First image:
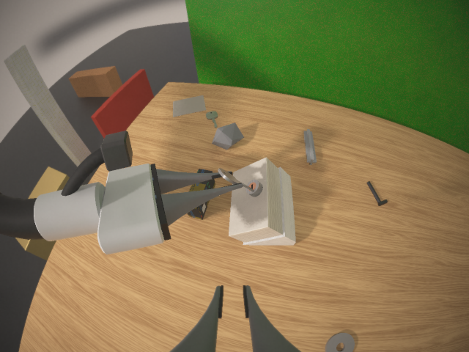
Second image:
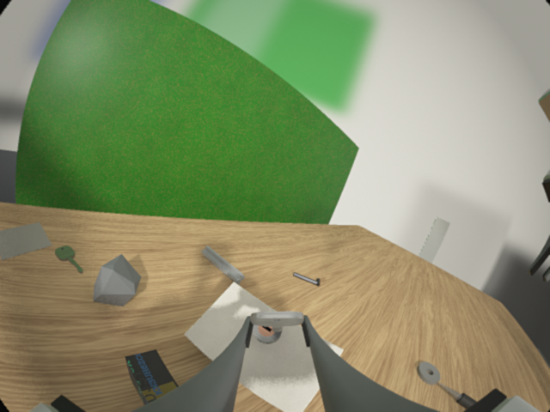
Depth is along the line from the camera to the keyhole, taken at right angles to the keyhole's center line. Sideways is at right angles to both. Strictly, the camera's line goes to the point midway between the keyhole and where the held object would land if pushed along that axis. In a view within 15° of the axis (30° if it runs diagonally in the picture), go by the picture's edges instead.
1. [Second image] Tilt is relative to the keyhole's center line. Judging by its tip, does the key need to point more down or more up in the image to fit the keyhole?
down
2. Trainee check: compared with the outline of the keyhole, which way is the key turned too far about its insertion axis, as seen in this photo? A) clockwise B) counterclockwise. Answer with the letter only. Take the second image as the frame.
B
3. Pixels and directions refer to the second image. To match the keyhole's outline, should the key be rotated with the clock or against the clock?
with
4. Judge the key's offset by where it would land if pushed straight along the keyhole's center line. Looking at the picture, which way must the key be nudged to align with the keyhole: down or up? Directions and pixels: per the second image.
Up
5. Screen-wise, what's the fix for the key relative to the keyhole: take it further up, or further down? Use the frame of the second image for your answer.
Take it further up on the screen.
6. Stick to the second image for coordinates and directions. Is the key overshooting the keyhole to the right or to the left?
right
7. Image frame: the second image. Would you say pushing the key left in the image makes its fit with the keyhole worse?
No
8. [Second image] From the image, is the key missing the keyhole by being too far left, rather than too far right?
No
